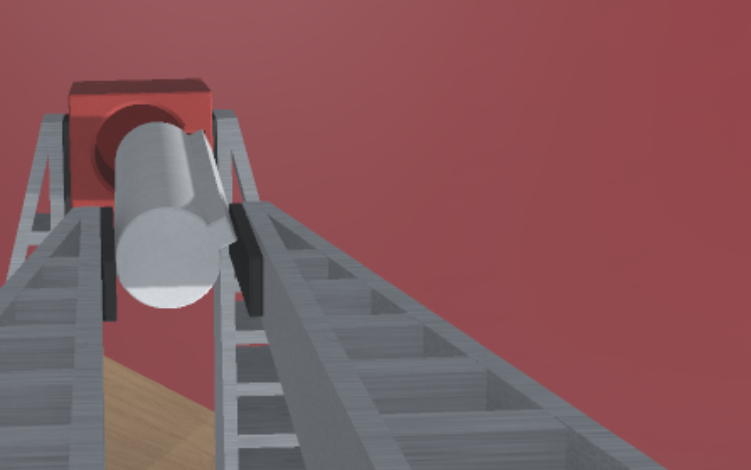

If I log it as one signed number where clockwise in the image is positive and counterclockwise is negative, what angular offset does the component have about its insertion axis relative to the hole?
-25°
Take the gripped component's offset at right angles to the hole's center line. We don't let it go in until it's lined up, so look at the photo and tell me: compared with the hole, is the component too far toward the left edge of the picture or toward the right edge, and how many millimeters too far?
Toward the right edge, 3.3 mm
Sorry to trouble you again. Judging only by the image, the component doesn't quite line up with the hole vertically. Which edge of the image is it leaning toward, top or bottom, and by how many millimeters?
Bottom, 1.9 mm
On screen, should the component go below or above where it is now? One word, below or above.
above
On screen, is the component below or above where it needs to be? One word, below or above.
below
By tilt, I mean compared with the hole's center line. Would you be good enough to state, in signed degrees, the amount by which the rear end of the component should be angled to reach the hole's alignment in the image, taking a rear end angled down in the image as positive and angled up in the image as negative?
-8°
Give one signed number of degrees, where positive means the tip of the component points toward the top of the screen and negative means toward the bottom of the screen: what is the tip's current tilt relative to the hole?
8
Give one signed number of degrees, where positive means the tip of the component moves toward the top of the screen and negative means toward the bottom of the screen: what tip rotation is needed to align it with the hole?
-8
